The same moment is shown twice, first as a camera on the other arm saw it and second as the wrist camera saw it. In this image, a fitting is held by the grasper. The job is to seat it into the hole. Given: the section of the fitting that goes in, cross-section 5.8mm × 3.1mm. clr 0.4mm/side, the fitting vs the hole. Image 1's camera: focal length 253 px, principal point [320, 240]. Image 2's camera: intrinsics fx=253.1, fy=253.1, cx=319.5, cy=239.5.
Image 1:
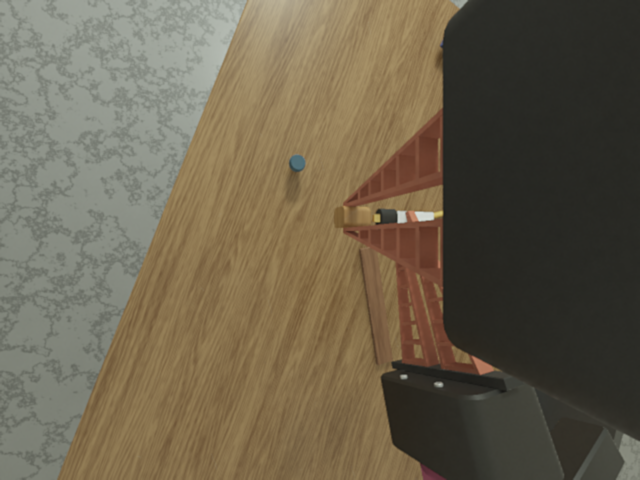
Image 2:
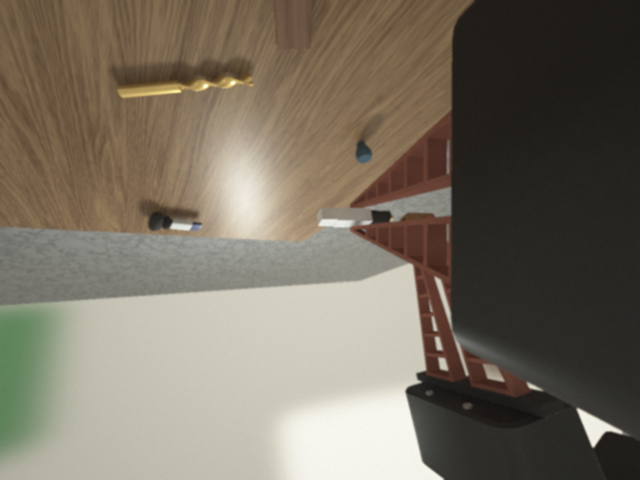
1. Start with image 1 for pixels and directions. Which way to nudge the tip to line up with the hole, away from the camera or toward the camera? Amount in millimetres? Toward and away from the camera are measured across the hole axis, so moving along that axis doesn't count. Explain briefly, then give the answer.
Image 1: tip at [373, 218], hole at [364, 217]
Image 2: tip at [391, 218], hole at [403, 221]
Let g be the gap along the axis, d the offset away from image 1's camera, and s the offset downward in image 1
s ≈ 0.1 mm
In image 1 it looks 7.2 mm out along the axis: 0.85 g - 0.52 d = 7.2
In image 2 it looks -2.4 mm across the axis (down is positive): -0.88 d - 0.48 s = -2.4
Solving: g = 10.1 mm, d = 2.7 mm
Answer: 2.7 mm toward
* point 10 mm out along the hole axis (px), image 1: [375, 218]
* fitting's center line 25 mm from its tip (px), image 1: [398, 218]
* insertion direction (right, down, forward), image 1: [-0.93, 0.01, -0.37]
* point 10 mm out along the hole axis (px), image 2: [392, 221]
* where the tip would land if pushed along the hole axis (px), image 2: [402, 218]
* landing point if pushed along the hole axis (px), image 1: [362, 217]
